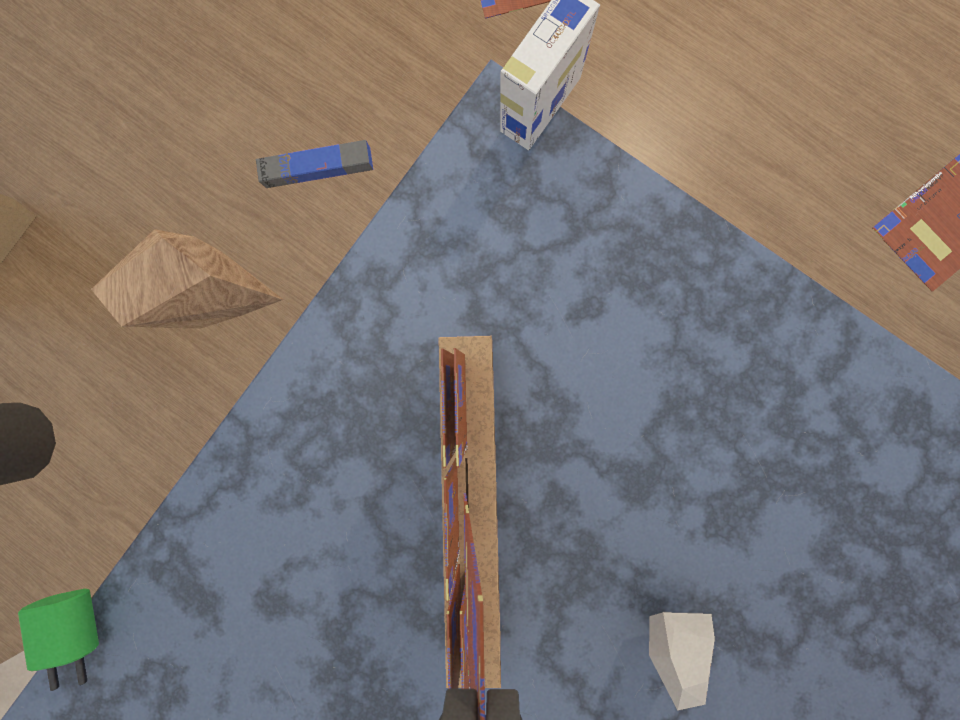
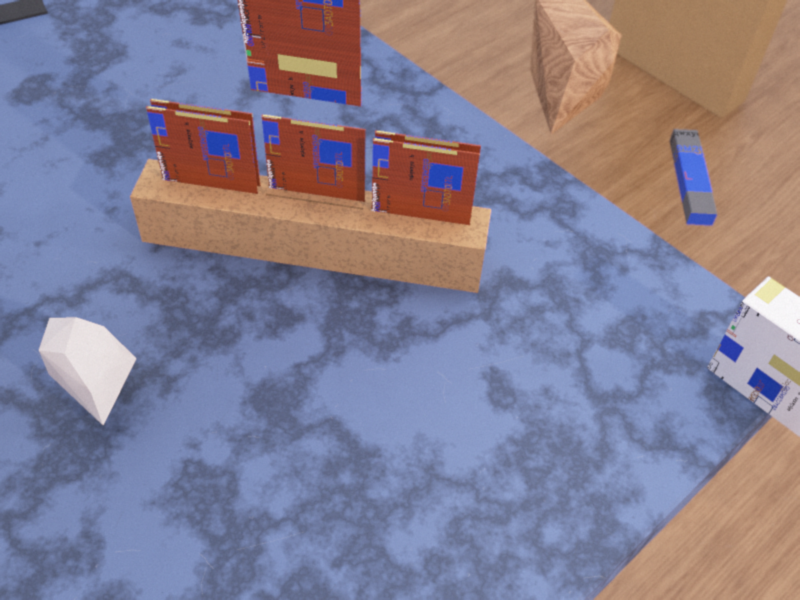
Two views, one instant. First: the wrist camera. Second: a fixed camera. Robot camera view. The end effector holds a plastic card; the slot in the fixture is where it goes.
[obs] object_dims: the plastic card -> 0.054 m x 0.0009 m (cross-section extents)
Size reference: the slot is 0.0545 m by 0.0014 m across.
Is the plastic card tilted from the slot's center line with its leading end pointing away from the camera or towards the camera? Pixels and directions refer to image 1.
away
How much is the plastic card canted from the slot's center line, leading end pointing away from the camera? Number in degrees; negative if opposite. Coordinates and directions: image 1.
2
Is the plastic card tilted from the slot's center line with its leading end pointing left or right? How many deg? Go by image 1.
6 degrees left
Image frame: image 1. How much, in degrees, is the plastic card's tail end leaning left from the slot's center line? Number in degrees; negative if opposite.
-6
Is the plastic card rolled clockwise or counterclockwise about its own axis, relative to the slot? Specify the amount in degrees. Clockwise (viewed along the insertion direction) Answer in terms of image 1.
0 degrees
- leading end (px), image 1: [465, 563]
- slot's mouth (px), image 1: [467, 506]
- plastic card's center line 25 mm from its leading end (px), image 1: [468, 594]
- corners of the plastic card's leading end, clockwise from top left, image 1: [463, 497], [465, 497], [468, 631], [465, 631]
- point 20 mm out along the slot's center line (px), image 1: [464, 517]
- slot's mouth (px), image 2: [314, 201]
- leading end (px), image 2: [306, 97]
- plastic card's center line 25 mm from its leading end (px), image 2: [302, 59]
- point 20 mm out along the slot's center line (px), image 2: [313, 175]
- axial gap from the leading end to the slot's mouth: 75.8 mm
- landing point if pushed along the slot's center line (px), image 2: [312, 207]
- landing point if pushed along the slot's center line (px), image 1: [476, 506]
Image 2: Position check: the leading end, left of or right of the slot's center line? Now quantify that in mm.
1.4 mm left
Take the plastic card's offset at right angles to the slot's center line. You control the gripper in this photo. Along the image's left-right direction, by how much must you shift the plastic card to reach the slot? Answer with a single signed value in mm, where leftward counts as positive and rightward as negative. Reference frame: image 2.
-1.4 mm
